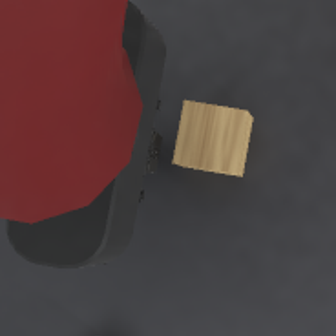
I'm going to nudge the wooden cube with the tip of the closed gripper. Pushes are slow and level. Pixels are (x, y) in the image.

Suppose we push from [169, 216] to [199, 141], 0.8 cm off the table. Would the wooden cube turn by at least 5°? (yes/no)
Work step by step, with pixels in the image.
In the image, it goes mostly up.
The center of mass is at [214, 139].
The push's line passes left of the center of mass.
Pushing up, left of the center of mass, turns it clockwise.
Answer: yes
